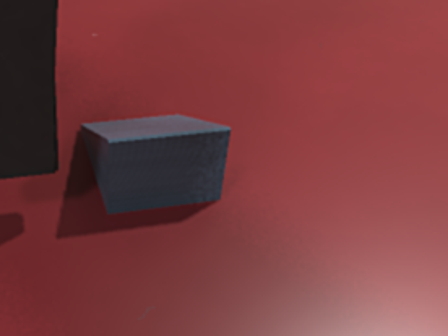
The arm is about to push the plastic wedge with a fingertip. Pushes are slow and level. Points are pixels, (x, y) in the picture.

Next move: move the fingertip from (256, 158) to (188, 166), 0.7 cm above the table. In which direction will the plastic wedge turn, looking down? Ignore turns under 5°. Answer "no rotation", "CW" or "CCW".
CW
